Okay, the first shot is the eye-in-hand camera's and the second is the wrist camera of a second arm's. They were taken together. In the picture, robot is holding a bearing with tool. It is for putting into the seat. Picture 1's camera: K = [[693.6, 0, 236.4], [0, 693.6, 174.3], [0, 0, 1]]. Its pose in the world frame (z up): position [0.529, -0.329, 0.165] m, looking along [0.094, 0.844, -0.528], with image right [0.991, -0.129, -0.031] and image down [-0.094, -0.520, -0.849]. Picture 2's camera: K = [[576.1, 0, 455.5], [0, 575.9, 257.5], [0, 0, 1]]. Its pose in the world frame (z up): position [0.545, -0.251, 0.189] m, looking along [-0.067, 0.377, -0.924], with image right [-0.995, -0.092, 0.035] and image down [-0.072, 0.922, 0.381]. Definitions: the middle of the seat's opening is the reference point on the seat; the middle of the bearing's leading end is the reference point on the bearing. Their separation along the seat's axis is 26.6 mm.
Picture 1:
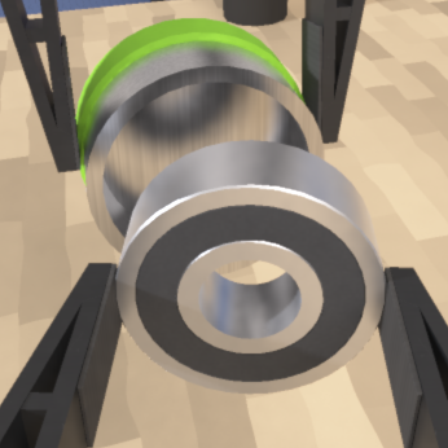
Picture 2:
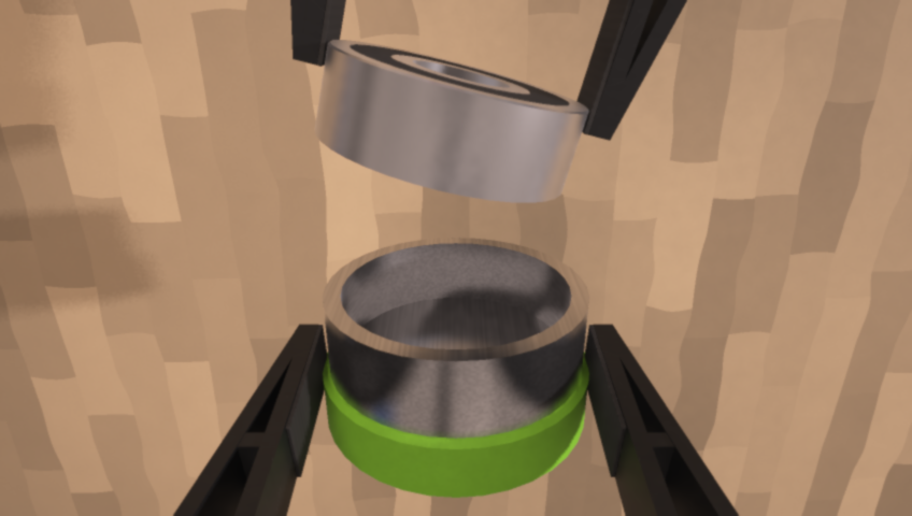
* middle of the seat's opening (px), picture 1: (209, 180)
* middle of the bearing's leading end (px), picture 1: (250, 248)
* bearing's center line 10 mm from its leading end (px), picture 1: (250, 283)
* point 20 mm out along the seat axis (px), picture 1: (229, 232)
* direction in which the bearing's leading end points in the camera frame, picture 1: [0.02, -0.51, 0.86]
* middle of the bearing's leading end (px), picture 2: (441, 155)
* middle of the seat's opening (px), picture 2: (456, 286)
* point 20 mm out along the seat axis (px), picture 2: (456, 190)
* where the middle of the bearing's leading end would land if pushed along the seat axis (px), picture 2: (443, 287)
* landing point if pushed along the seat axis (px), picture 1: (221, 177)

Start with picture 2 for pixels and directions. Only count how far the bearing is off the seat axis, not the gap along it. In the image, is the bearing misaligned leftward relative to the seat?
Yes

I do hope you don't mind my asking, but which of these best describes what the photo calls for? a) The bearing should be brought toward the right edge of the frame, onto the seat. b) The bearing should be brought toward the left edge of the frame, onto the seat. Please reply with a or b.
a
